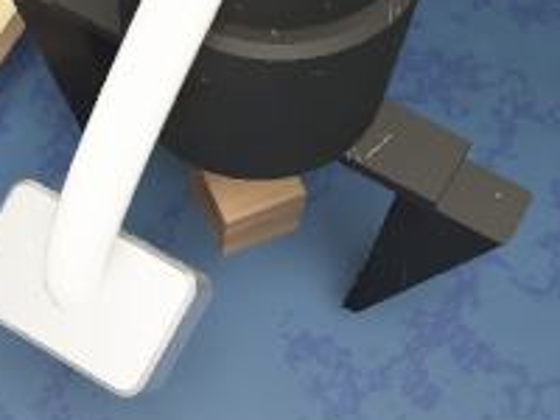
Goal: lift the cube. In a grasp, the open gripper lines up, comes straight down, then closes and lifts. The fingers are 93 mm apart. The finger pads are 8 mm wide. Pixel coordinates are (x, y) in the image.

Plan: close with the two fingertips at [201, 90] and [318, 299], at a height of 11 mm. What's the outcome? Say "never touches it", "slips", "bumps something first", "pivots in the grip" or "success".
success
